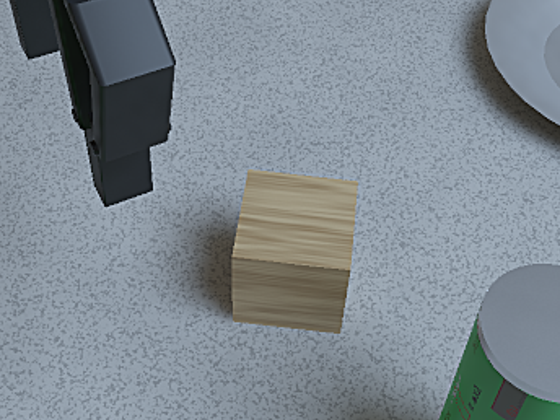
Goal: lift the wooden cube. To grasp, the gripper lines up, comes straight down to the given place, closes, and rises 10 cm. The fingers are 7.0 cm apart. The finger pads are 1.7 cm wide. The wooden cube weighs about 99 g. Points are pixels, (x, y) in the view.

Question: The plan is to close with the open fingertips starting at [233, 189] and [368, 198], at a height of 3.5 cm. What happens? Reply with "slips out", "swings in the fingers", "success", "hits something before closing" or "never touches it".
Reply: success
